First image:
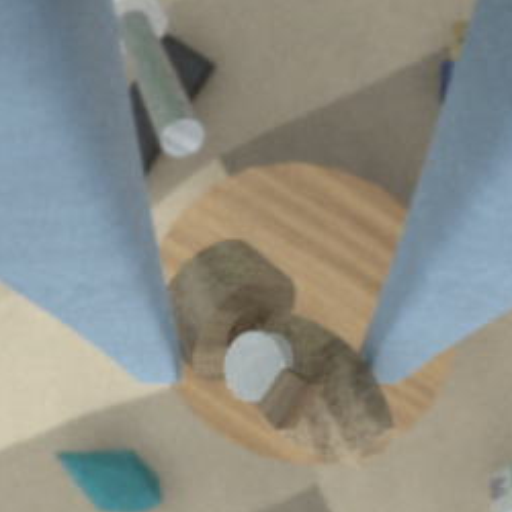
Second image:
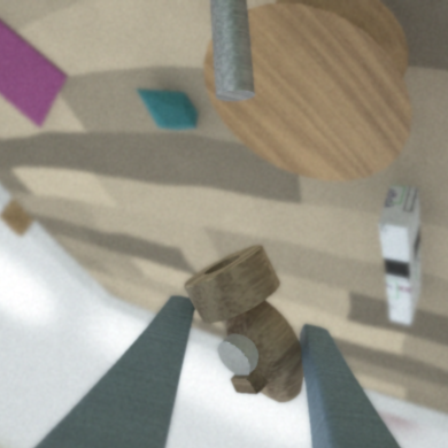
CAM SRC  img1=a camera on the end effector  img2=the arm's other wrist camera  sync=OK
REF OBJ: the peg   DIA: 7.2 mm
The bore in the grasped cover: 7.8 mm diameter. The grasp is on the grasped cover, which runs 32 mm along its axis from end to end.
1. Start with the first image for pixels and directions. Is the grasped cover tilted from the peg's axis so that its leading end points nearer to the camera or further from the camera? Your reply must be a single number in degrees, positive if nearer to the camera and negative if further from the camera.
8
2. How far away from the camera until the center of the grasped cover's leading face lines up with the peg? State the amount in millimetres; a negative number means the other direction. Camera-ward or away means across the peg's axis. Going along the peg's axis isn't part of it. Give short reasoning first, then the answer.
The first image: leading end at (207, 292), peg at (182, 138)
The second image: leading end at (222, 264), peg at (235, 95)
Let g be the gap along the axis, d the offset away from the first image's camera, and s the offset to the right in the first image
s ≈ -5.1 mm
In the first image it looks 20.2 mm out along the axis: 0.57 g + 0.82 d + 0.03 s = 20.2
In the second image it looks 31.5 mm out along the axis: 0.96 g + 0.28 d - 0.05 s = 31.5
Solving: g = 31.7 mm, d = 2.8 mm
Final answer: -2.8
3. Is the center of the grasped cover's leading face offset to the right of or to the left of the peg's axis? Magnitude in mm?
Left, 5.1 mm
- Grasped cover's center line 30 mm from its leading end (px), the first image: (368, 439)
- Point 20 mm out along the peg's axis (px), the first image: (213, 211)
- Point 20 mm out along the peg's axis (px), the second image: (242, 201)
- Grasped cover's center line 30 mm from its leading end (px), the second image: (285, 388)
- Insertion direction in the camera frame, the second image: [-0.06, -0.99, -0.15]
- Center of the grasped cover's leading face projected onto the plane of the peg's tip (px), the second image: (212, 102)
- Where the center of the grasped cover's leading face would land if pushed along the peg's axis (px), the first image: (158, 162)
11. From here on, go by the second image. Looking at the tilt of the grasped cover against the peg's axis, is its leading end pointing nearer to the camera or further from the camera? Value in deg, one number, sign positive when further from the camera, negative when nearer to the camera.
-3
